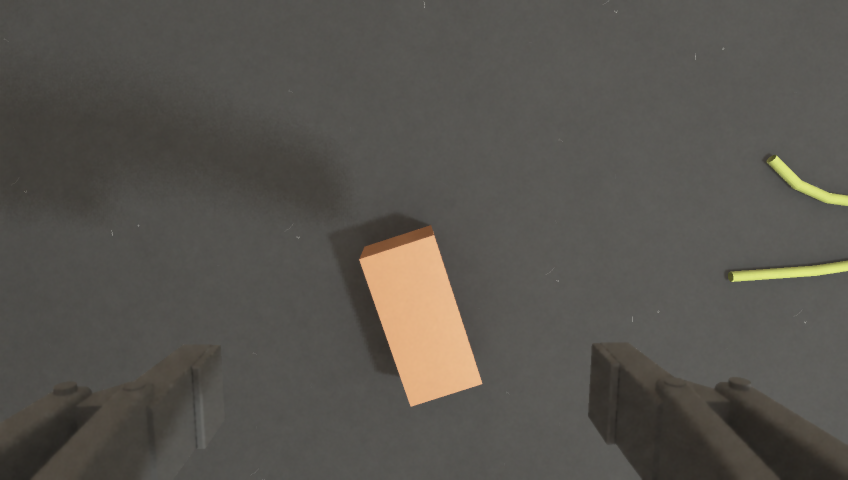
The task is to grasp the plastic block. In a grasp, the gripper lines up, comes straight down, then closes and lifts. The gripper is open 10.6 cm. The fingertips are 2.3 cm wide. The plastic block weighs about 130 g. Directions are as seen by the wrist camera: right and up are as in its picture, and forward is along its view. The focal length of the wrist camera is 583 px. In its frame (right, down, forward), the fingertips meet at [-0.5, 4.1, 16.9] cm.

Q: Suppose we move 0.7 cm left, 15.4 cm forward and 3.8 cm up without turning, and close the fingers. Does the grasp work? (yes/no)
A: yes
